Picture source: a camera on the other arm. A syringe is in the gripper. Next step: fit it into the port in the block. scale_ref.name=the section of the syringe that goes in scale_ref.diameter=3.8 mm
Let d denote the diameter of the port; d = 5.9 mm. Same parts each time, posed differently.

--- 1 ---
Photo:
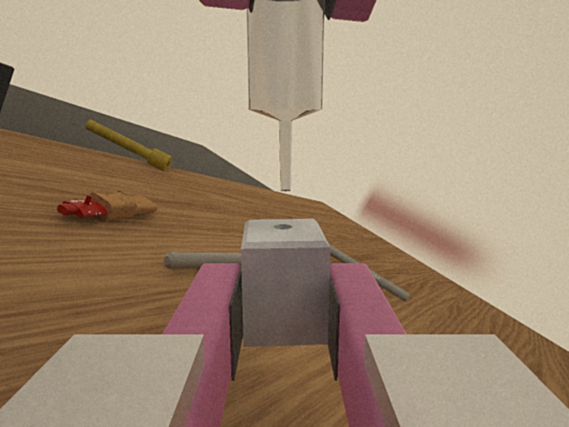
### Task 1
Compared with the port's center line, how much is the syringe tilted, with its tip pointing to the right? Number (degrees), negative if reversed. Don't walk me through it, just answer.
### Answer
0
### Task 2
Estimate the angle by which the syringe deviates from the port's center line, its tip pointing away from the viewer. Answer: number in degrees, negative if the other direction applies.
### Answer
0
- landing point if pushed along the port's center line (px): (285, 226)
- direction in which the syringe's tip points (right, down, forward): [0.00, 0.97, 0.23]

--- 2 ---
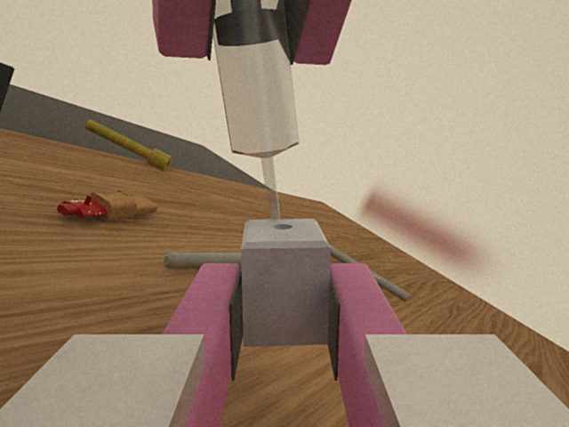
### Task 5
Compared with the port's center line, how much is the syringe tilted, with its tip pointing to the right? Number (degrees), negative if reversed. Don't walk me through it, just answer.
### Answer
+7
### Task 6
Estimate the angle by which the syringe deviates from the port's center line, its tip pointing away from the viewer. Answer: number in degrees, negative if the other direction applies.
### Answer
+3
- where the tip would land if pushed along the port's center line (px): (275, 220)
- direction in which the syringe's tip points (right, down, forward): [0.12, 0.95, 0.28]

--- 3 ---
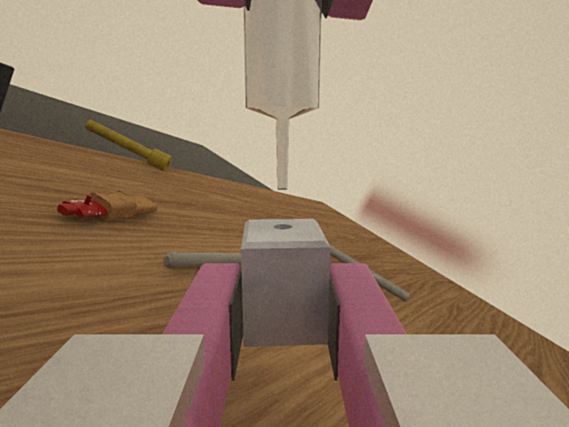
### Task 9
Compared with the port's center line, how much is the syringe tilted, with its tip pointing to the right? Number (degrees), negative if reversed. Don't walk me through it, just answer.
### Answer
0
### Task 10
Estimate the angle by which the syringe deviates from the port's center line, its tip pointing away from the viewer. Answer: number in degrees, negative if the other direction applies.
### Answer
0
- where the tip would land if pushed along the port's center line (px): (282, 226)
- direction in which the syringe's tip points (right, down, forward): [0.00, 0.97, 0.23]

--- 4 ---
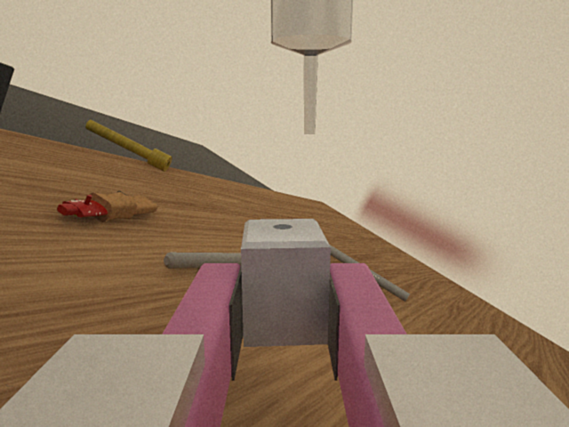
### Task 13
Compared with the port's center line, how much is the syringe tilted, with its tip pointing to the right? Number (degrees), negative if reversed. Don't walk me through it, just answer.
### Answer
0
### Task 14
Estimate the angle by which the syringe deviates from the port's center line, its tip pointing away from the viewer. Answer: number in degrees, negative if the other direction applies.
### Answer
0
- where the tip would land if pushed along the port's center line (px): (308, 231)
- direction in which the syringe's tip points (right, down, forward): [0.00, 0.97, 0.23]

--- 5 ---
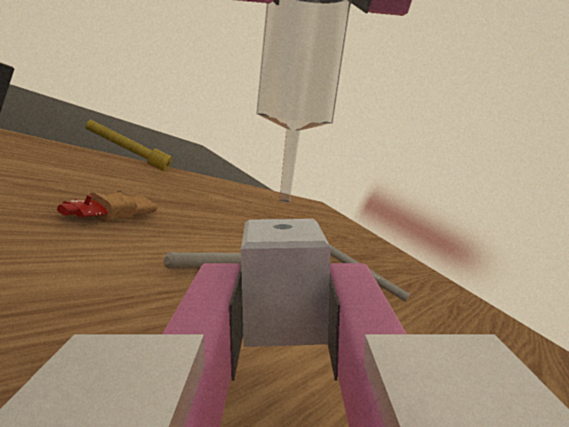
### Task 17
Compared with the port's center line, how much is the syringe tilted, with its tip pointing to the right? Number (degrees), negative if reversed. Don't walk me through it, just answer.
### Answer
-7
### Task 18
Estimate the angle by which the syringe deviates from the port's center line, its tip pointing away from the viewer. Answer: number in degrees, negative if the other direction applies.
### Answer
+3
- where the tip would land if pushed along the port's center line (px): (284, 231)
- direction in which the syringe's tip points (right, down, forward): [-0.12, 0.95, 0.28]

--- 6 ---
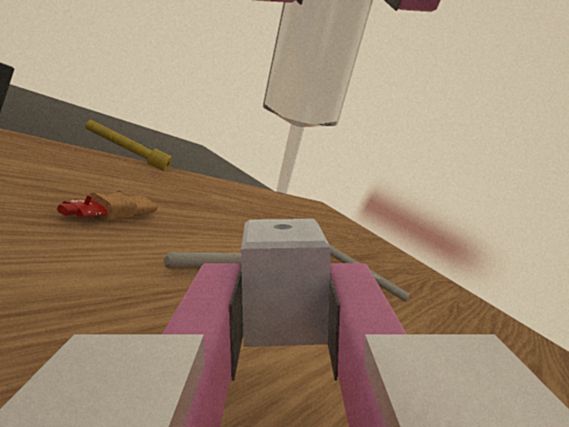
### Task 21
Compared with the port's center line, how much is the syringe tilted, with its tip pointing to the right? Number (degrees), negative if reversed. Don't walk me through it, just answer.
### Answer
-13
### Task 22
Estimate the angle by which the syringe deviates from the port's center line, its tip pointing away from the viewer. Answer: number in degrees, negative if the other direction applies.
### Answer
+11
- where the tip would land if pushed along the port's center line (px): (281, 228)
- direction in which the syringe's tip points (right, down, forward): [-0.22, 0.89, 0.40]

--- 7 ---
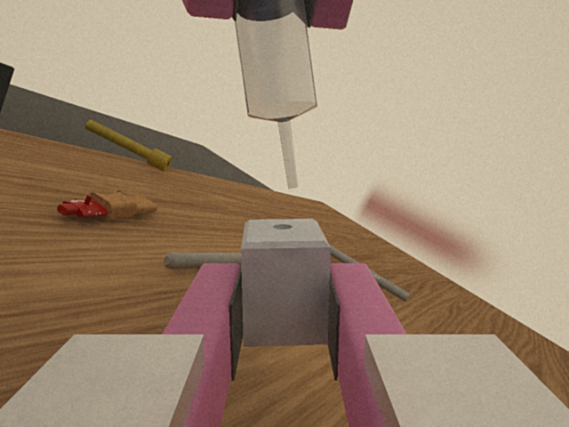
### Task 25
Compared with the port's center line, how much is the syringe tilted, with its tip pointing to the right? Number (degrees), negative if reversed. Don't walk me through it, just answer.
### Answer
+8
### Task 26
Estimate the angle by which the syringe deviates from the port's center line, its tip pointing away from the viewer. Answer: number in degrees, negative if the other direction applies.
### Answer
-11
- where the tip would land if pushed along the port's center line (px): (293, 225)
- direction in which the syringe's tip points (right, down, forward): [0.14, 0.99, 0.05]

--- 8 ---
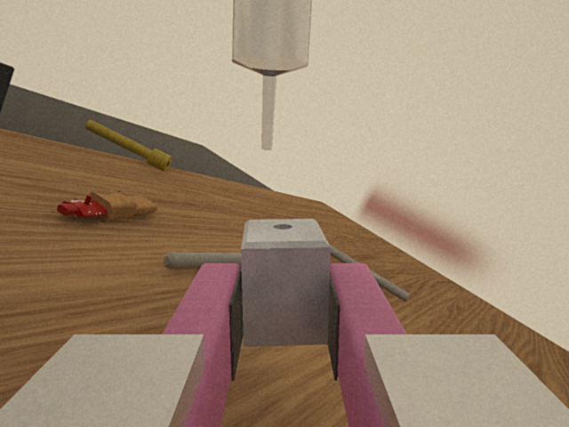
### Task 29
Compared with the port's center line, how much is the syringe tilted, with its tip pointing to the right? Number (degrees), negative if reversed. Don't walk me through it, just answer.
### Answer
-3
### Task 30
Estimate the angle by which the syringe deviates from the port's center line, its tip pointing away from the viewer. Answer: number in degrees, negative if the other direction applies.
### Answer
-2
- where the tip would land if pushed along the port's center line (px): (267, 228)
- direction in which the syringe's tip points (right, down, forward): [-0.05, 0.98, 0.20]
